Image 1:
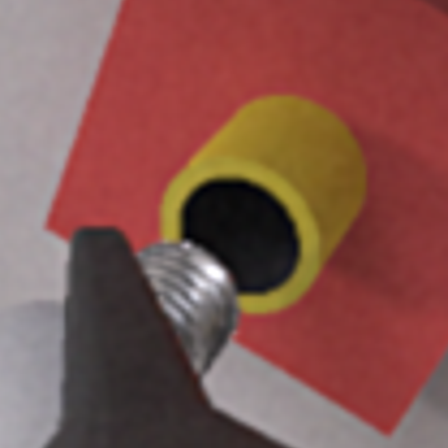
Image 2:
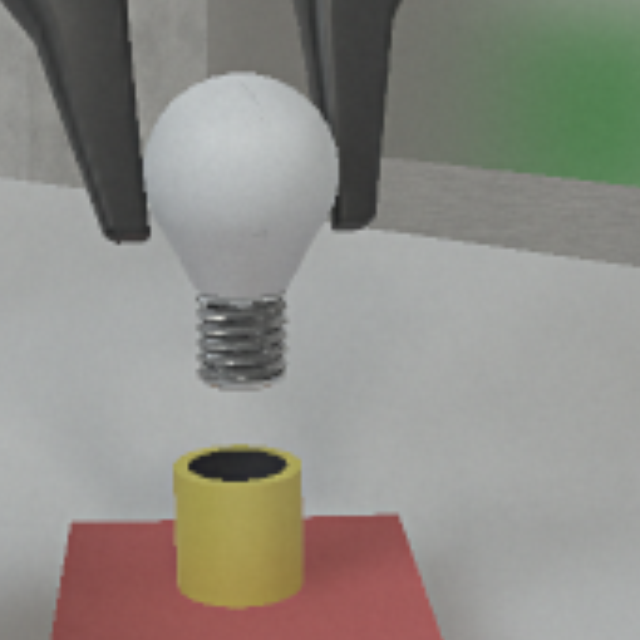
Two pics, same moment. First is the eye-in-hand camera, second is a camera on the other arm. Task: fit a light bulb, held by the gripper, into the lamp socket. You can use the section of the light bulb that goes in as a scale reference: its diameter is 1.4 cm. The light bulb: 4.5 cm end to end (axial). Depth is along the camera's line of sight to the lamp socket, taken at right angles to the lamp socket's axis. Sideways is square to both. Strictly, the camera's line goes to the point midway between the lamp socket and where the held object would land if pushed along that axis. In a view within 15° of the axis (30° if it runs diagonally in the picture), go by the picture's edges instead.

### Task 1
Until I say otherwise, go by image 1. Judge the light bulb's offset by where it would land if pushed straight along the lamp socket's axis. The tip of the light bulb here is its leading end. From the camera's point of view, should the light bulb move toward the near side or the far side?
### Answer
Toward the near side.

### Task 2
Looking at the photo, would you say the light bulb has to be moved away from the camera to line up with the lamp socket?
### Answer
No
